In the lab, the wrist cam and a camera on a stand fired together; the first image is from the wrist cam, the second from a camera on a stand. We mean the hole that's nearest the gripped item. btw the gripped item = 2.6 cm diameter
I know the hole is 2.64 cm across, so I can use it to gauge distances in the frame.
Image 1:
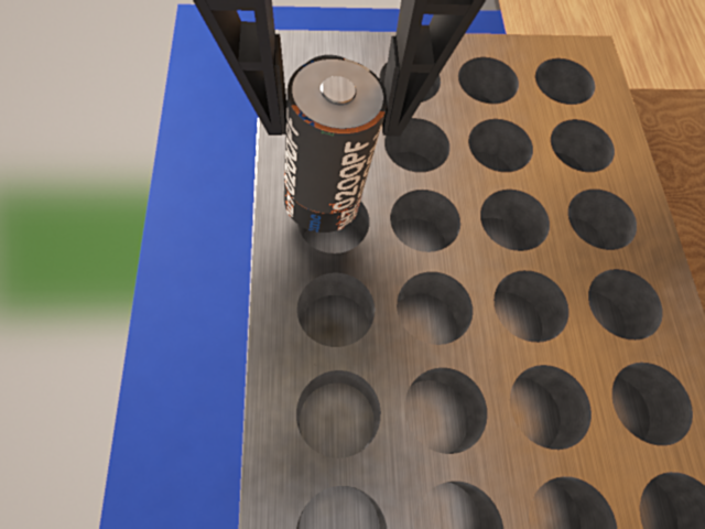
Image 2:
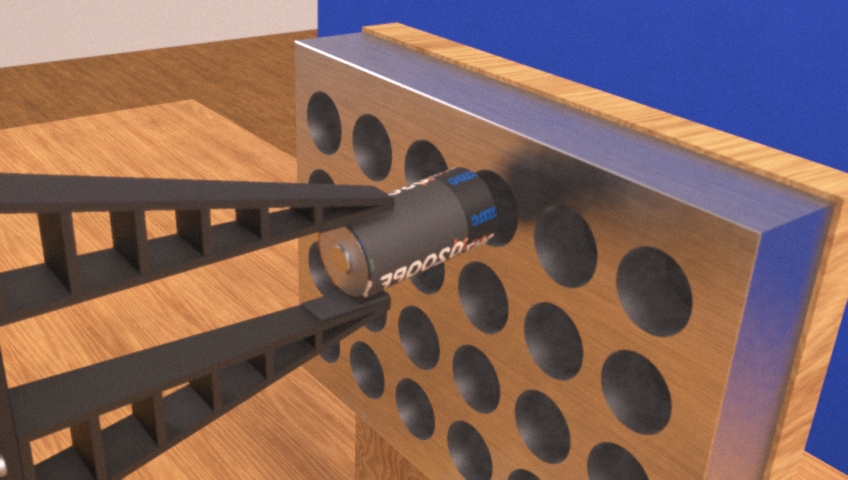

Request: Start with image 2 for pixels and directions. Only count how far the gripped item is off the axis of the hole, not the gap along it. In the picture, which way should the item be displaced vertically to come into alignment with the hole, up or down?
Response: Down
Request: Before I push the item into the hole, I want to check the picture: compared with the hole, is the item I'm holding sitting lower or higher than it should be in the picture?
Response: higher
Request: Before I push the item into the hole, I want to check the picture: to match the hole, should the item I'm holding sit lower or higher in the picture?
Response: lower
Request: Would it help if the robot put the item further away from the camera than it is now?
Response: Yes
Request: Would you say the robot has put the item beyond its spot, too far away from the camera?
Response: No
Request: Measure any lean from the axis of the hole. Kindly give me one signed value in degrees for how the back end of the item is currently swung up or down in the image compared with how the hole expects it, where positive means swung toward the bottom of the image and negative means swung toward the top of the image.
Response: +6°
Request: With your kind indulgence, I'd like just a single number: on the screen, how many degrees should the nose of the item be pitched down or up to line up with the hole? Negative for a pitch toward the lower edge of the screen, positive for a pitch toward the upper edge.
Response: -6°
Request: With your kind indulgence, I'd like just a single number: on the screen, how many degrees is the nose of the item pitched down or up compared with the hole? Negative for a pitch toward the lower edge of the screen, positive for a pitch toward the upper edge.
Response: +6°
